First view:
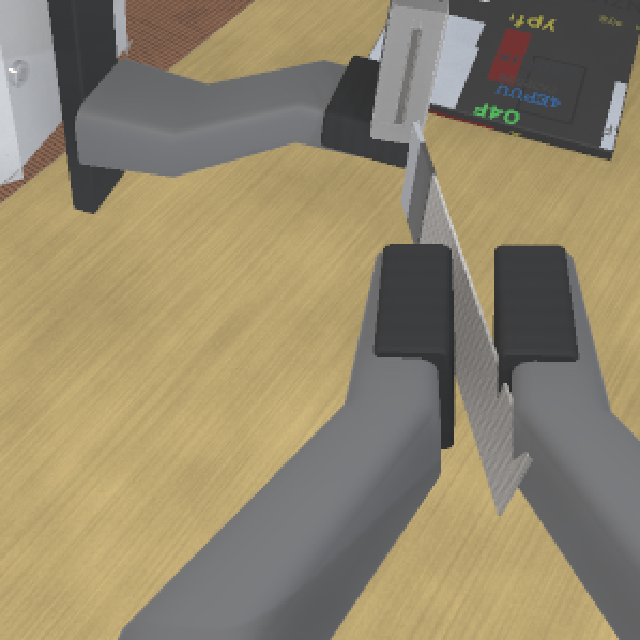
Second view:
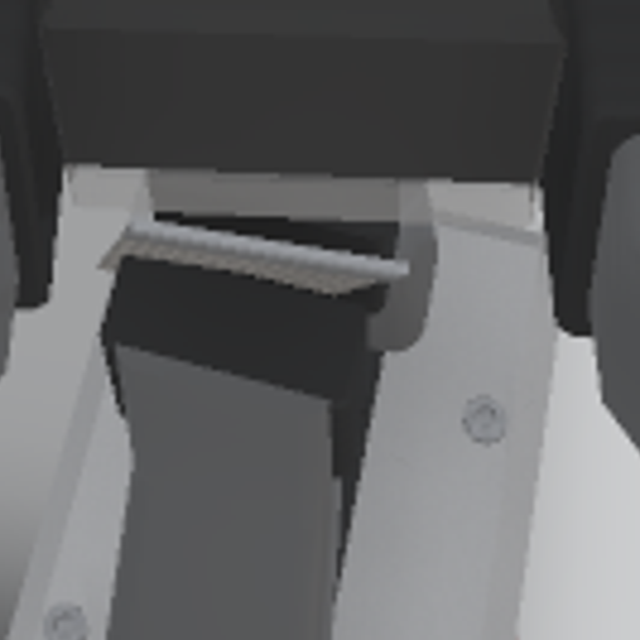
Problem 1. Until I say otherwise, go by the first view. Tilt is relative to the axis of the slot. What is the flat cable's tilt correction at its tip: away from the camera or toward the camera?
The tip needs 10.6° away from the camera.

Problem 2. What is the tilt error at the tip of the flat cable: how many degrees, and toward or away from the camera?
10.6° toward the camera

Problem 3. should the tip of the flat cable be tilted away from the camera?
yes

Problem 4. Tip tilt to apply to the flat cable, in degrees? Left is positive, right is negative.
-18.1°

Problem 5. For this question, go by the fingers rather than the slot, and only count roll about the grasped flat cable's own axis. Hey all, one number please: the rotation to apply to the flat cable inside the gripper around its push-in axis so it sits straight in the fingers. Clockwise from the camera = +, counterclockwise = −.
-9.5°

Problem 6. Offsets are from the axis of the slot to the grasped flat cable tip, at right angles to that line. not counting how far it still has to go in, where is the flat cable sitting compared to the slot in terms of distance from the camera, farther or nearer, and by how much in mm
farther, 2 mm

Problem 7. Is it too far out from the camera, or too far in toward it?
Too far out from the camera, 2 mm.

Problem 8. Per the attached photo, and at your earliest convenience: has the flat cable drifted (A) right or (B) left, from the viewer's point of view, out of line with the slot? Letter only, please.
A

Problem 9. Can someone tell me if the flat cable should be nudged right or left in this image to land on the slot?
It should be nudged left.

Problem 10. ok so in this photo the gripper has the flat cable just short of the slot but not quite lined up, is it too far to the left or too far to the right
too far to the right

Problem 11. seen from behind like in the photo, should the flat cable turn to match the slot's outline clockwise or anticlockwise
clockwise
